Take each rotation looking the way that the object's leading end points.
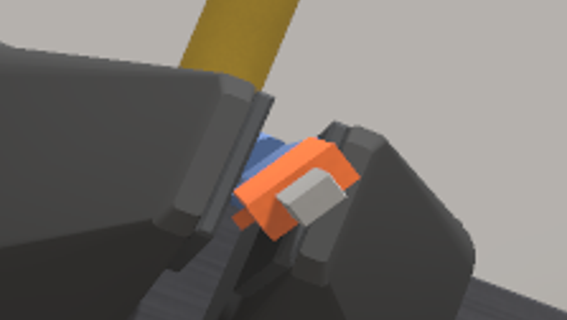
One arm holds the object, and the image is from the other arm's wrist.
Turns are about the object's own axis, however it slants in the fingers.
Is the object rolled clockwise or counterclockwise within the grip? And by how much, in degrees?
30.3° counterclockwise
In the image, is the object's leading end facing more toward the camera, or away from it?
Toward
